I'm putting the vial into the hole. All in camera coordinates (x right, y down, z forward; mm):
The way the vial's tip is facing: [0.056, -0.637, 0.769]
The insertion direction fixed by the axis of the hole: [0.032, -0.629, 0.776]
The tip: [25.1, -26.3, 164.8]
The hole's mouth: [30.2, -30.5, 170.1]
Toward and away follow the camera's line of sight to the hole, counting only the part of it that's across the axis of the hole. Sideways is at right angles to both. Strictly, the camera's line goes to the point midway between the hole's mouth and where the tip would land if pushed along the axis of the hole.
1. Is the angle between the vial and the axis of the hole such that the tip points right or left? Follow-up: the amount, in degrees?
1° right
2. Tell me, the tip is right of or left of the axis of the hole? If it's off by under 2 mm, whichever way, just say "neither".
left
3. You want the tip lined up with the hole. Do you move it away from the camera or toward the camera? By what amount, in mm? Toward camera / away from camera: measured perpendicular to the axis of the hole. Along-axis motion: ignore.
1.4 mm away
